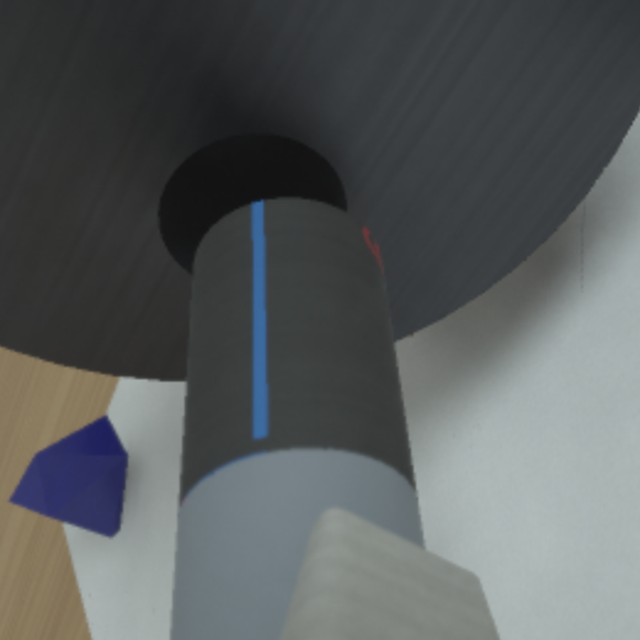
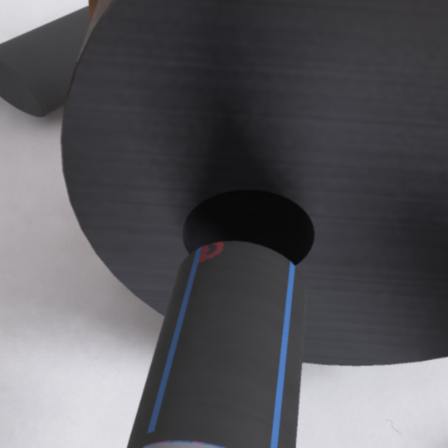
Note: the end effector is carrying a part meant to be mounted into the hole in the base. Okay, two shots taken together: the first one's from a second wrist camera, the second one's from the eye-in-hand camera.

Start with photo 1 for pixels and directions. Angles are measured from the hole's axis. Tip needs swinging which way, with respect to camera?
Away from the camera.
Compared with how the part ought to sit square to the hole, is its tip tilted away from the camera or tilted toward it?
Toward it
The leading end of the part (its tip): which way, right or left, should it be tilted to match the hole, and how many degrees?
Left, 8°
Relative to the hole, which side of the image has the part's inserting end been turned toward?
Right
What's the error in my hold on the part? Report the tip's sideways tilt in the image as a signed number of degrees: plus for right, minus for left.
8°
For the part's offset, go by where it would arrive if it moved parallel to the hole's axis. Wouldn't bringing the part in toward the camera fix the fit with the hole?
Yes
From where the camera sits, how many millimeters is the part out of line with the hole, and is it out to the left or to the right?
2.3 mm, to the right
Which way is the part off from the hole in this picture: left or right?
right
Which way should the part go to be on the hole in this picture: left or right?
left
